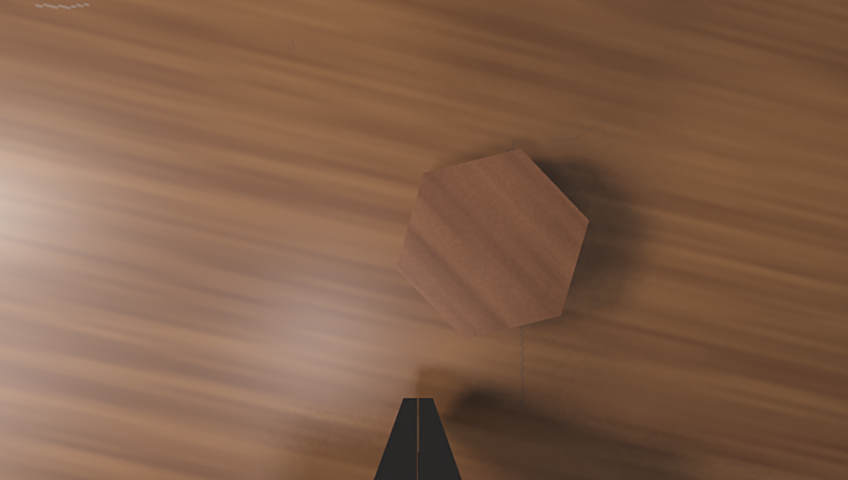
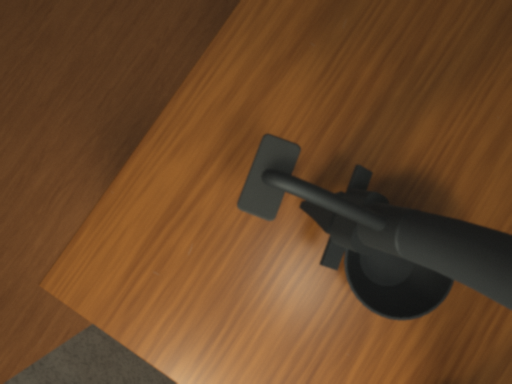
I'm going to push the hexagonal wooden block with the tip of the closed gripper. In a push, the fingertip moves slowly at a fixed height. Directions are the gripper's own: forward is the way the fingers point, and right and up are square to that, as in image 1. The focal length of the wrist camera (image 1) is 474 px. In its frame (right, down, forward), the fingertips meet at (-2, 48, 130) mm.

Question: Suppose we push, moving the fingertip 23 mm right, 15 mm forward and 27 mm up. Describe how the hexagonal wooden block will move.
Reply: It slides, and turns counterclockwise by about 15° (seen from above).

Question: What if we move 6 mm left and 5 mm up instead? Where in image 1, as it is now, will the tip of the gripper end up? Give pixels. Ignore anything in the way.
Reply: (396, 401)
